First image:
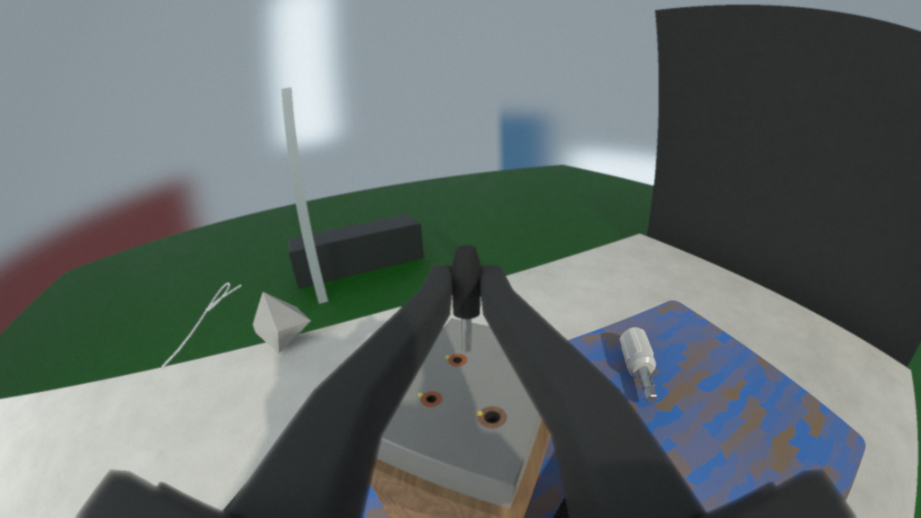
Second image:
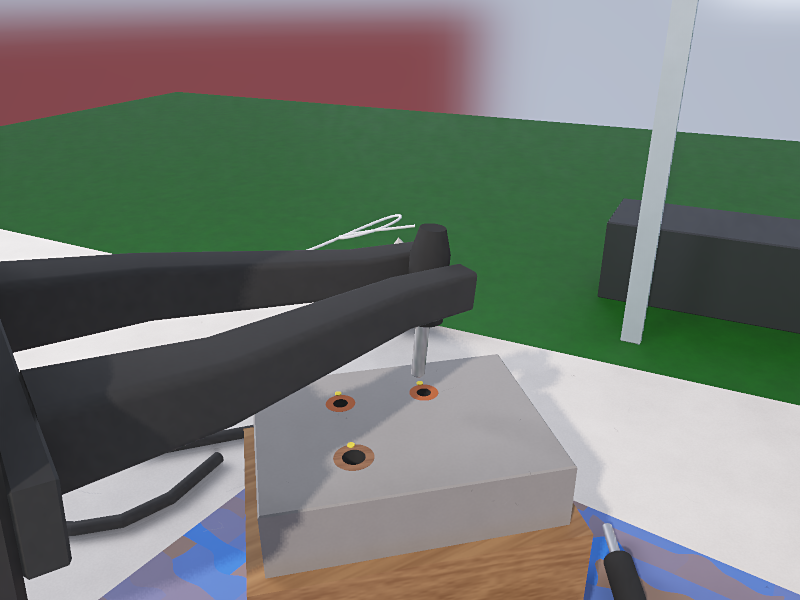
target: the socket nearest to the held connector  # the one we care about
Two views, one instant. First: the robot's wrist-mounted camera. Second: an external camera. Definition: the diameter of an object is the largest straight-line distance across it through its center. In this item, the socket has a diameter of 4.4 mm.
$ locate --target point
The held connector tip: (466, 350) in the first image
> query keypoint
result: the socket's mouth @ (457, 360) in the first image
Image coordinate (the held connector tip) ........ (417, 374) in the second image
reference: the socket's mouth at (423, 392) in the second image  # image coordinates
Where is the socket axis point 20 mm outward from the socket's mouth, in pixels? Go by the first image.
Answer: (455, 324)
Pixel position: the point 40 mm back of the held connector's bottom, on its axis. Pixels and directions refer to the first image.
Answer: (466, 259)
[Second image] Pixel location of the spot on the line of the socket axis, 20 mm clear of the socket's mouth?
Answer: (424, 334)
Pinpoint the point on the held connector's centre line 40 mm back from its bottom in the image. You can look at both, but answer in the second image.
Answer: (431, 243)
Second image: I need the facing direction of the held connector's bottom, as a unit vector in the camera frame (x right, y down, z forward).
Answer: [-0.08, 0.91, 0.41]
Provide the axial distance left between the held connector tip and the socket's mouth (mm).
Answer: 10 mm
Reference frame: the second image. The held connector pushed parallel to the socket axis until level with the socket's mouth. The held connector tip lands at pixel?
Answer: (417, 405)
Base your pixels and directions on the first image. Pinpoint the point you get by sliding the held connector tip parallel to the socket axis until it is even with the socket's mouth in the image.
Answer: (467, 368)
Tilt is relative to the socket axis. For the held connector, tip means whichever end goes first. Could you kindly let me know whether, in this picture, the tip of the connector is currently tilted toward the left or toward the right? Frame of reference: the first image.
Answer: The tip is tilted toward the left.
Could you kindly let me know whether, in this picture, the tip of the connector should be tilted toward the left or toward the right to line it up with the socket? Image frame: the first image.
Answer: The tip should be tilted toward the right.
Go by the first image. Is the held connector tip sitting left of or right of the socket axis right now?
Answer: right
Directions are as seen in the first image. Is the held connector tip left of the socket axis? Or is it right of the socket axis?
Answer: right
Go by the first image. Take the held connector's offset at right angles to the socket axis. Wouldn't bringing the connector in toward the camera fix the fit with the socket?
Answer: No
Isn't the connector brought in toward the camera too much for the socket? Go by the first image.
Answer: Yes
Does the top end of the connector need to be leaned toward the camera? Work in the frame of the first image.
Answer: Yes
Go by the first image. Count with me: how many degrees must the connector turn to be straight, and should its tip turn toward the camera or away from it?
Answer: 5 degrees, away from the camera.
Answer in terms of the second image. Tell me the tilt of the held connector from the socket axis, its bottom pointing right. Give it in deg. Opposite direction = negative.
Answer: -5
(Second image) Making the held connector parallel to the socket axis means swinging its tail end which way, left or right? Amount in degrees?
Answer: left, 5°
